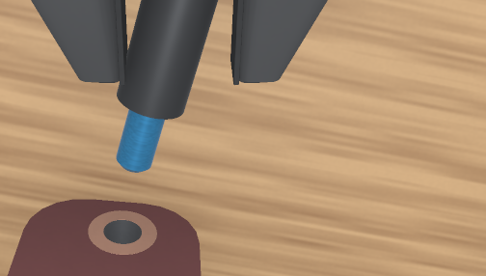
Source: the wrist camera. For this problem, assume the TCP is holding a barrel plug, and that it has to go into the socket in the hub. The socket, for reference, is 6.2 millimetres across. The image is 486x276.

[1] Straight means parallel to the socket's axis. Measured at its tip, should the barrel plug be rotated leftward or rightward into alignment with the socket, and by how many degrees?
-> Rightward, 9.6°

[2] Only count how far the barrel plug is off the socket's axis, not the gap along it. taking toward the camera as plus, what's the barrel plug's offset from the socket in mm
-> +2.0 mm

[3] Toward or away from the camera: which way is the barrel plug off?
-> Toward the camera

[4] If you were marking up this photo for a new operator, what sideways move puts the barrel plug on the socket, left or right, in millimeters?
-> Left, 0.7 mm

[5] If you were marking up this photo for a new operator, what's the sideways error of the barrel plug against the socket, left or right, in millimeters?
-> Right, 0.7 mm

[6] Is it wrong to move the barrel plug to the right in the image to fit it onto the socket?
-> Yes
